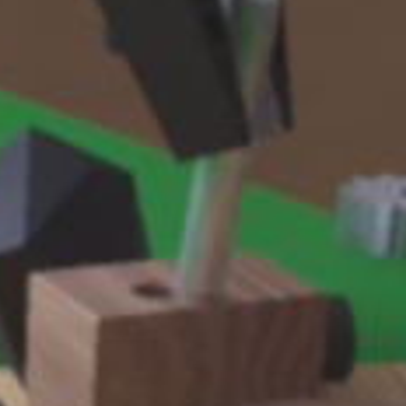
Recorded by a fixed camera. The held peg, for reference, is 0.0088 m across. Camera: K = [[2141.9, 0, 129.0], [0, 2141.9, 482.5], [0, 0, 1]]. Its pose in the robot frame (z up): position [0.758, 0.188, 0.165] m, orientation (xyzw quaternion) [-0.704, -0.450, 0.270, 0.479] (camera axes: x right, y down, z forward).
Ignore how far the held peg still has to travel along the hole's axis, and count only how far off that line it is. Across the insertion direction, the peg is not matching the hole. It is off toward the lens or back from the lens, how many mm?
Toward the lens, 3 mm.

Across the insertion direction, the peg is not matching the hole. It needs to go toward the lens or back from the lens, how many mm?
Back from the lens, 3 mm.

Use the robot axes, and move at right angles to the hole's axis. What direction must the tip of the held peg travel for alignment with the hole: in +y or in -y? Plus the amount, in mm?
-y, 5 mm

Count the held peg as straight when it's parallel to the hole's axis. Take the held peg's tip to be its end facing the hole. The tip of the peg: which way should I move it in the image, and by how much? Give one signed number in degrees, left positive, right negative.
-6.5°

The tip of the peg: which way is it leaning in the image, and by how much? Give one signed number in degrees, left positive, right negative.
6.5°

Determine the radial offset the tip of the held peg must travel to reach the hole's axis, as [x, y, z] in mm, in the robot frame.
[-6.6, -4.7, 0.0]

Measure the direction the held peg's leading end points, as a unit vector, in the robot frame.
[-0.09, -0.08, -0.99]

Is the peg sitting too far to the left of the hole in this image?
No

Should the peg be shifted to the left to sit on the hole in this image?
Yes

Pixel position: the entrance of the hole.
(157, 291)

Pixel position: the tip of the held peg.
(198, 293)

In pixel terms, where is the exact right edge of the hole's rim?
(183, 292)

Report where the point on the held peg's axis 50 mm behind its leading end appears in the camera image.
(250, 19)

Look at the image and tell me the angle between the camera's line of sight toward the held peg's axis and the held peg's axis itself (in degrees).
69.7°

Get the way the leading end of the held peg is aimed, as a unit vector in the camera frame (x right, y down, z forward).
[-0.16, 0.89, 0.43]

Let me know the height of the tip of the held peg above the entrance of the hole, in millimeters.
1 mm

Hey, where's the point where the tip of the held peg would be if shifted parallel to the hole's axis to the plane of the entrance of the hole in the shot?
(198, 299)
